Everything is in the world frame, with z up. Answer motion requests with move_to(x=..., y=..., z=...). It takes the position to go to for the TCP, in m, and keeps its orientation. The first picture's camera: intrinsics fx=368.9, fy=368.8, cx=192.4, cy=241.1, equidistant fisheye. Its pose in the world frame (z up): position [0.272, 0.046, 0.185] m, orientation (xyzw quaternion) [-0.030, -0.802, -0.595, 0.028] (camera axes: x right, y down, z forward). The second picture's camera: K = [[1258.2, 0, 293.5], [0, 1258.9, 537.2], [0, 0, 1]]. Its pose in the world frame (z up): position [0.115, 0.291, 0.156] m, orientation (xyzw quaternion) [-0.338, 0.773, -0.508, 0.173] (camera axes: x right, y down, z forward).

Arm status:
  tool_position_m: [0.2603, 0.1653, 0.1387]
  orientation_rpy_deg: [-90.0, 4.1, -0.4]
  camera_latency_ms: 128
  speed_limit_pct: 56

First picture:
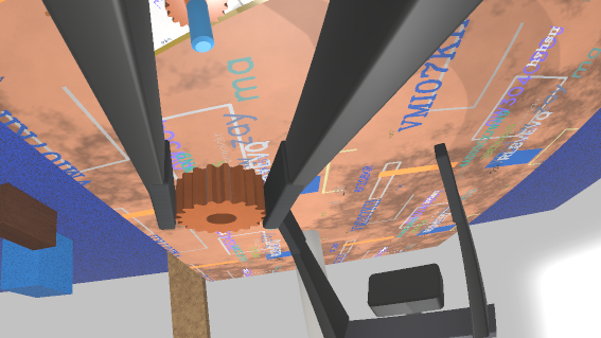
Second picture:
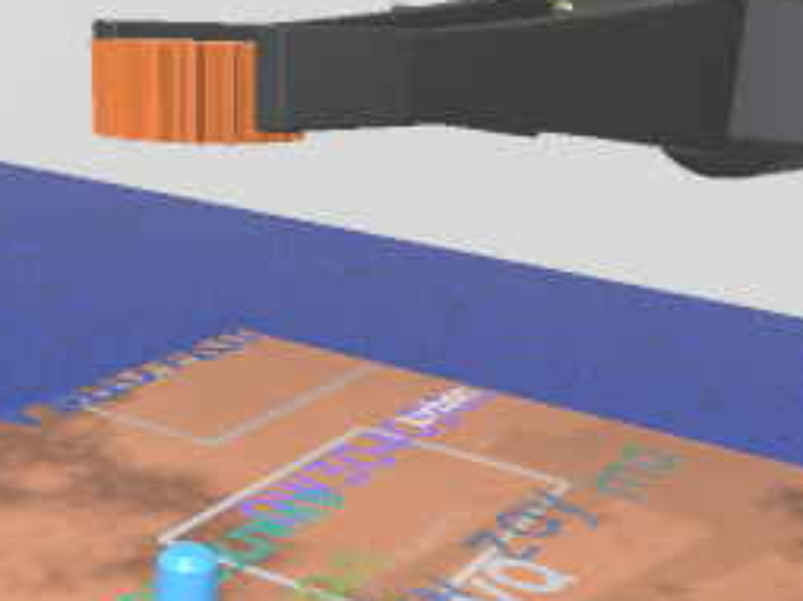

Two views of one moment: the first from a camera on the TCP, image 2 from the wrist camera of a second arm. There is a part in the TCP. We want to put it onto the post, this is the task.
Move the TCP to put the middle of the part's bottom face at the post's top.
move_to(x=0.2597, y=0.1642, z=0.0705)
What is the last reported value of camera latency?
128 ms
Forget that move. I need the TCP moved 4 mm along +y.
move_to(x=0.2603, y=0.1693, z=0.1387)
